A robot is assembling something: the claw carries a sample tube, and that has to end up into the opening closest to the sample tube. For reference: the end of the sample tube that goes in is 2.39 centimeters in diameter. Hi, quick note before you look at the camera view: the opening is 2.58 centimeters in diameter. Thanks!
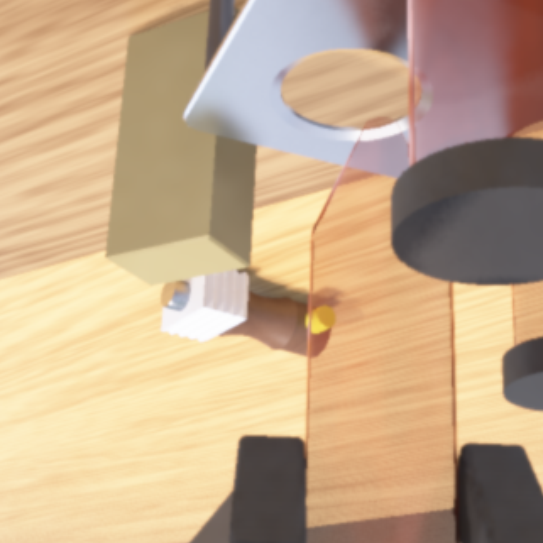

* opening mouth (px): [350, 98]
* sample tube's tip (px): [381, 126]
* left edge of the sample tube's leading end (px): [364, 125]
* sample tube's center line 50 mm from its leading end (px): [380, 398]
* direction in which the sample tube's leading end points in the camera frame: [0.02, -0.94, 0.35]
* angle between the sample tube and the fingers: 47.9°
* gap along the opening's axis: 7.9 mm
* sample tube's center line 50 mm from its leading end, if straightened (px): [380, 398]
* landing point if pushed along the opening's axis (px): [382, 87]
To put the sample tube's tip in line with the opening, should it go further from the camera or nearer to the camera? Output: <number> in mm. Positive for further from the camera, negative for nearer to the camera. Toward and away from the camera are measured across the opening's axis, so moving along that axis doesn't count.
3.3
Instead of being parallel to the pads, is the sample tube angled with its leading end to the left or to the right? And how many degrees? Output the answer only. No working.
0.0°
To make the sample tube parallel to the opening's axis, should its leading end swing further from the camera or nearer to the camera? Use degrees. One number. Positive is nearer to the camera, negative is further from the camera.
0.0
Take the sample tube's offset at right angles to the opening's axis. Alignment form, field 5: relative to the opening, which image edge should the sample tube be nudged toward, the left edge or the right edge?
Left edge
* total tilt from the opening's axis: 0.0°
